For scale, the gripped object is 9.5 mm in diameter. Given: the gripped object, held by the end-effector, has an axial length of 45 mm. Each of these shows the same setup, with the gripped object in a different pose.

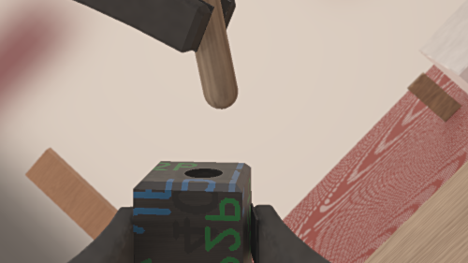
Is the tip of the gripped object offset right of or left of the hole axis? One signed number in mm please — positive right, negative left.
6
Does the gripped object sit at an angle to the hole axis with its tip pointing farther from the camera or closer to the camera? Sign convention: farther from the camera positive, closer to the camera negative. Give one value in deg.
3.4
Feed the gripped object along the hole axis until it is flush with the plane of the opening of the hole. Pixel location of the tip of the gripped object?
(225, 166)

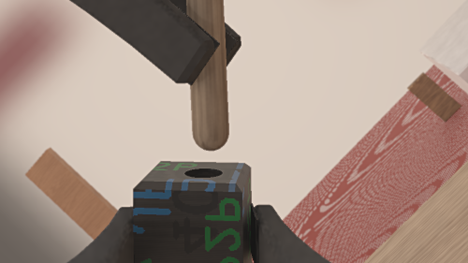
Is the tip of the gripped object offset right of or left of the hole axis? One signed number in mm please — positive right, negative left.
2
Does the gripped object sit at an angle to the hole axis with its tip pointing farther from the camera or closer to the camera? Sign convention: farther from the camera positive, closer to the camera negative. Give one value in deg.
-1.5
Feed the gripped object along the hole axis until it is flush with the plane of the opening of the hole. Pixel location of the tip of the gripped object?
(212, 176)

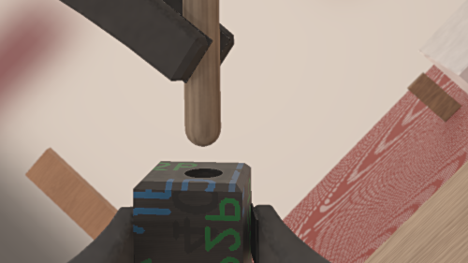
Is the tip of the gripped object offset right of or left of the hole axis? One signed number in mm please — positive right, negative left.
0
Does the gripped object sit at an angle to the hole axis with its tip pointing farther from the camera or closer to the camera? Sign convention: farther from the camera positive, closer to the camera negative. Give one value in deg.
0.0
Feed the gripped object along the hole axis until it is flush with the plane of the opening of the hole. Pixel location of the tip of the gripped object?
(203, 173)

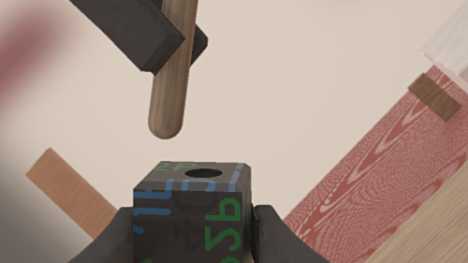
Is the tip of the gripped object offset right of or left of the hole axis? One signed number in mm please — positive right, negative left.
-11
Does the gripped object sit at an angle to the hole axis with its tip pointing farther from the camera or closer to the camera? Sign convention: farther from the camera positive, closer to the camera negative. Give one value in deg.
-1.8
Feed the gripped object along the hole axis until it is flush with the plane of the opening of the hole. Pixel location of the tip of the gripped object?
(163, 168)

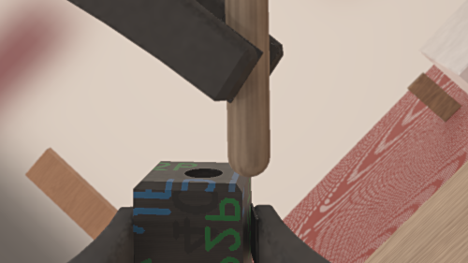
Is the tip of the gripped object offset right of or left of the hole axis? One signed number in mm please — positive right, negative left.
11
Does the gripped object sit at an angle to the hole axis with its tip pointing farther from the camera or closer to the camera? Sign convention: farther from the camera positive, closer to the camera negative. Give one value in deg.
0.0
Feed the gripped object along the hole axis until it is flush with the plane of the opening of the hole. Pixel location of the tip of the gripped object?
(249, 200)

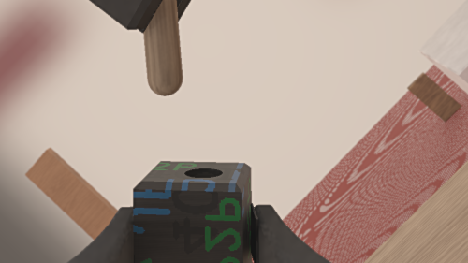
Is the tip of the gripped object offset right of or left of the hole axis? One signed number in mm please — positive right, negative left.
-9
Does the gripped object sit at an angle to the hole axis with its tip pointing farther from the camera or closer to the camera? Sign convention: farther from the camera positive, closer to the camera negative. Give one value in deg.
-0.3
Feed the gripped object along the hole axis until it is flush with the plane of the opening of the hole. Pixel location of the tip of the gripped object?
(167, 169)

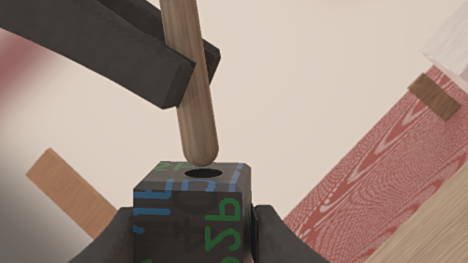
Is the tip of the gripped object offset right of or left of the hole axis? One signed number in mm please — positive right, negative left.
0
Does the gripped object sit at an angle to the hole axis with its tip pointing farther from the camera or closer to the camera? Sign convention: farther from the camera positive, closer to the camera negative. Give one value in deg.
-0.1
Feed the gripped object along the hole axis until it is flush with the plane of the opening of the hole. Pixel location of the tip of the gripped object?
(203, 173)

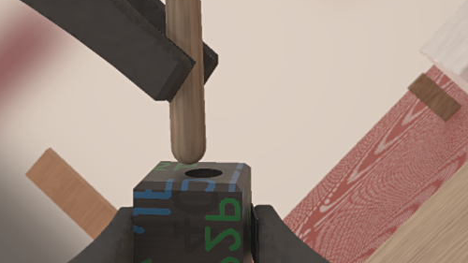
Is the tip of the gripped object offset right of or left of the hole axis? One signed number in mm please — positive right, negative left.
-4
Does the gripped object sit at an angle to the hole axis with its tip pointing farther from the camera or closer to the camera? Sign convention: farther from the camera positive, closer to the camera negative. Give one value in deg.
-0.6
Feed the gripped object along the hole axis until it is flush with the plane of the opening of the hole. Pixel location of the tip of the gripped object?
(189, 169)
